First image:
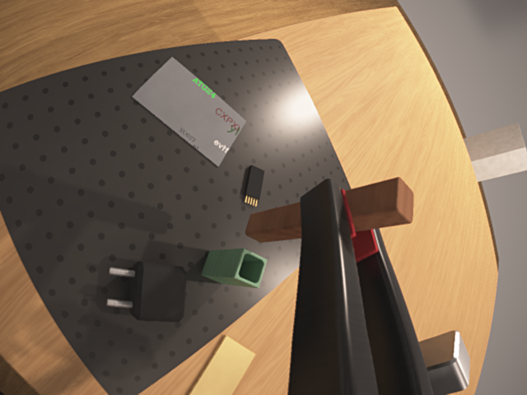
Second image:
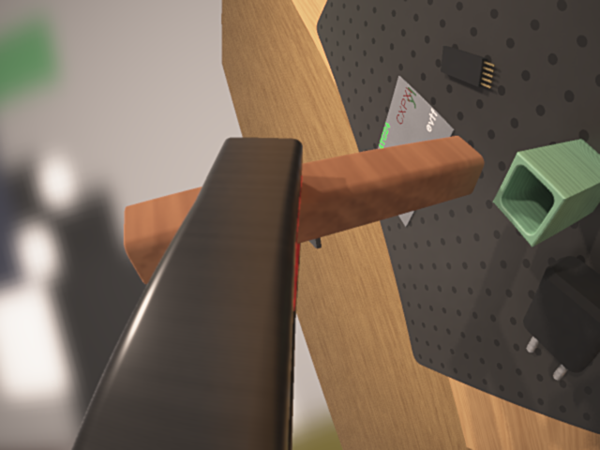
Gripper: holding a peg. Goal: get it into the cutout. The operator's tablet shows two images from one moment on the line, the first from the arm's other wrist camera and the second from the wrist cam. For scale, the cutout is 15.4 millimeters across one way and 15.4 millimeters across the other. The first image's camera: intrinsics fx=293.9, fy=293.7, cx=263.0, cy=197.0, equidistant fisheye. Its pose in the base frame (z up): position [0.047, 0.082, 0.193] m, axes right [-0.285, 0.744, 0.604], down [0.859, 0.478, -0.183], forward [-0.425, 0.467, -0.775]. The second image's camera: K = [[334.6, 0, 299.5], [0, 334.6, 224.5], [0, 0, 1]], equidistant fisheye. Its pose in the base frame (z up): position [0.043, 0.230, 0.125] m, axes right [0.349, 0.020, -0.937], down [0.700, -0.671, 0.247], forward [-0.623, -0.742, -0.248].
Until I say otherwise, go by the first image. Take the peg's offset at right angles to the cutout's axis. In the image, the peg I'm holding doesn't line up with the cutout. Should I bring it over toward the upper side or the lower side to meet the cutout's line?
lower
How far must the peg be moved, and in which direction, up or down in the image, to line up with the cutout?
24.5 mm down
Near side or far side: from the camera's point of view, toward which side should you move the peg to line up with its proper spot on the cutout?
Near side
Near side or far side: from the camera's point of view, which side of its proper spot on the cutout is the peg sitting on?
Far side
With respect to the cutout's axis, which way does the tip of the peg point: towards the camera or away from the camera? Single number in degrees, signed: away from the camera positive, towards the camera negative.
0
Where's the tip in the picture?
(256, 228)
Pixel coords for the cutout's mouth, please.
(251, 268)
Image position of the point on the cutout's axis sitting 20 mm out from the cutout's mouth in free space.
(272, 268)
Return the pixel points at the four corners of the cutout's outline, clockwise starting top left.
(245, 252), (264, 261), (257, 284), (237, 276)
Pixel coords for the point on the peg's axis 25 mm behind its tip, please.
(283, 223)
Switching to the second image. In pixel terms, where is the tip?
(463, 164)
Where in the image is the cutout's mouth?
(525, 200)
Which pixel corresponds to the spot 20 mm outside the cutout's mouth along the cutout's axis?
(480, 217)
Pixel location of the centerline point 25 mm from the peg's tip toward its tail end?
(402, 178)
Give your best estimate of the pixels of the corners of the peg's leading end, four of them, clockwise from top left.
(455, 132), (487, 159), (471, 197), (443, 169)
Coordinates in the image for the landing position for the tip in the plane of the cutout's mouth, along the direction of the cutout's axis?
(466, 164)
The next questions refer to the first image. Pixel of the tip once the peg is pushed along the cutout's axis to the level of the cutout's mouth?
(255, 228)
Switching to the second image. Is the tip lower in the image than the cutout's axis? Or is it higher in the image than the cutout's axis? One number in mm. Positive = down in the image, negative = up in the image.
-15.1
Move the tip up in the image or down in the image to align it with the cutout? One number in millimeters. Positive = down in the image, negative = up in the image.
15.1
